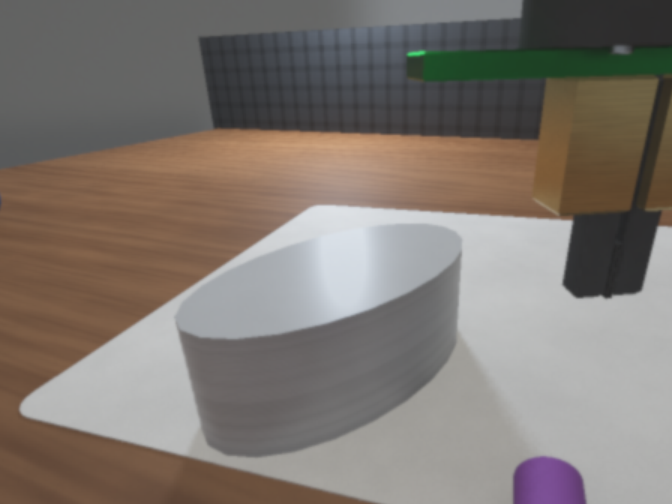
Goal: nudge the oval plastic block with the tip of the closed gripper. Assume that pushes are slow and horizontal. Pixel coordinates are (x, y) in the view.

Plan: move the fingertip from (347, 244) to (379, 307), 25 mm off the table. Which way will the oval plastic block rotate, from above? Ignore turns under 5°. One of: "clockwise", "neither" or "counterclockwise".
clockwise

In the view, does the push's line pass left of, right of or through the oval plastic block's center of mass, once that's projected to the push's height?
Right of it

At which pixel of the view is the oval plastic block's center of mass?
(344, 318)

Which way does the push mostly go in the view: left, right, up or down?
down
